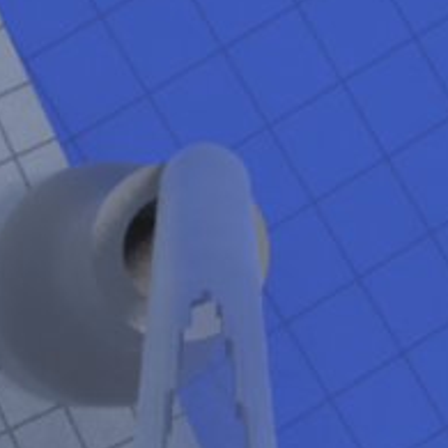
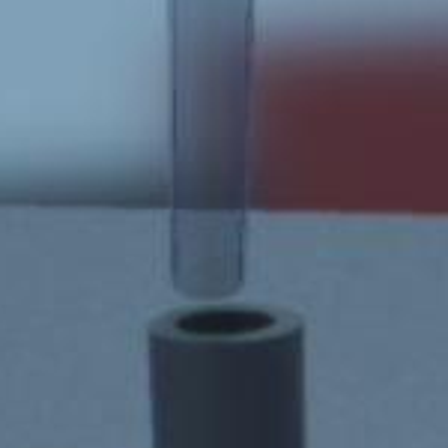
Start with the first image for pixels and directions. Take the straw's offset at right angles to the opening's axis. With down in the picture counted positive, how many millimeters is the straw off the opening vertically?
-6.5 mm

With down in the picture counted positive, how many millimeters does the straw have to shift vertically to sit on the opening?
6.5 mm

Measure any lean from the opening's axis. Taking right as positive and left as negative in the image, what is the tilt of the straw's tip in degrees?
9.0°

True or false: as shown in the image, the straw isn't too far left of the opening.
True

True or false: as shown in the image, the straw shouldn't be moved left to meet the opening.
False

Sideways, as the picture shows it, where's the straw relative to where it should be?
Too far right

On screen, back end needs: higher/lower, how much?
Higher, 17.7°

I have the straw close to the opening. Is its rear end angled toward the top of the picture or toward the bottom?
Bottom

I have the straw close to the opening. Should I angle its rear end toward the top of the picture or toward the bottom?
Top
